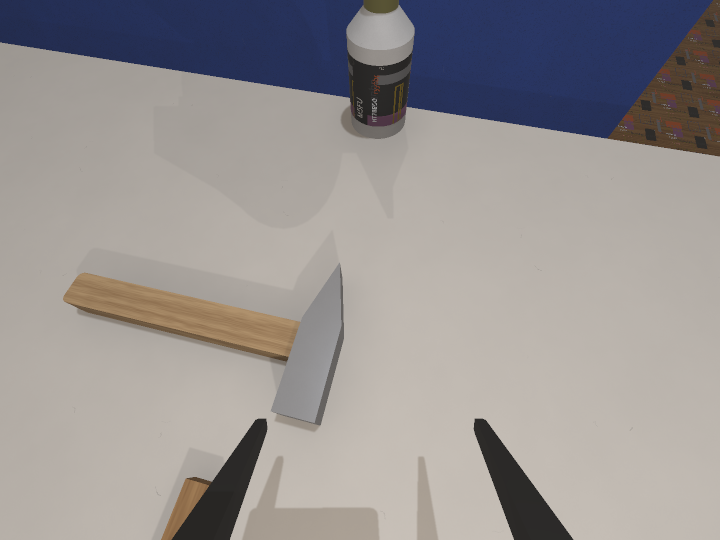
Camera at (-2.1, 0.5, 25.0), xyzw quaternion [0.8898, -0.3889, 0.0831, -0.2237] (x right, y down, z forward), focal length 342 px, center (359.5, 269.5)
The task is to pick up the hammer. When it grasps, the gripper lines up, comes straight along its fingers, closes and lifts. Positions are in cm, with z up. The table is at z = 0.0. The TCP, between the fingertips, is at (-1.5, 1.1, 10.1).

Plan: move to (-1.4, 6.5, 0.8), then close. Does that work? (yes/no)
yes
